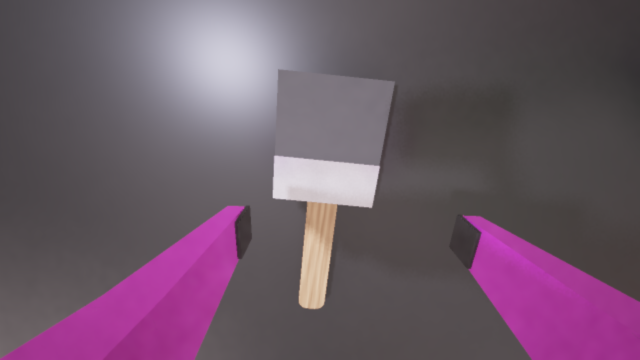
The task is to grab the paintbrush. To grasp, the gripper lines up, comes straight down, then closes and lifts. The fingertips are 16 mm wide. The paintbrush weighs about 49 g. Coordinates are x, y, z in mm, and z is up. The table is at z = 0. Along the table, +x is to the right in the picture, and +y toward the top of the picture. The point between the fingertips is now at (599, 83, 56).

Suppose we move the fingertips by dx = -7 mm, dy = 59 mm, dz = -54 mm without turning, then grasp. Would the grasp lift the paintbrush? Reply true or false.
true
